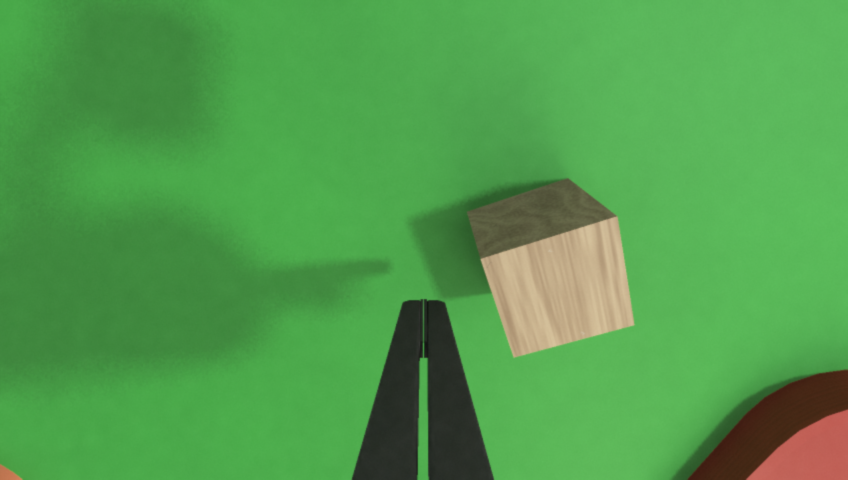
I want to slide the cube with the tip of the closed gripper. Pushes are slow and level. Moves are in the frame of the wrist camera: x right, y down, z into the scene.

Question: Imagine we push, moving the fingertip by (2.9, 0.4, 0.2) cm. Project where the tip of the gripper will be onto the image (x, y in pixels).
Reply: (527, 319)

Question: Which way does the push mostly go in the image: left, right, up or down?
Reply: right

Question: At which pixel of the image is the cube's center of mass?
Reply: (542, 262)

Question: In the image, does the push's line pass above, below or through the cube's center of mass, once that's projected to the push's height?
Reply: Below it

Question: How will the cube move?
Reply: It slides, and turns counterclockwise by about 25° (seen from above).

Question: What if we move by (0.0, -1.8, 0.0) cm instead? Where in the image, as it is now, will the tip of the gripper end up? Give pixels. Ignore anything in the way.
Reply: (423, 243)

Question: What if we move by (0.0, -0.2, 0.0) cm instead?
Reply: (423, 300)

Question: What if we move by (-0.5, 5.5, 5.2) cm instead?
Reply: (411, 414)
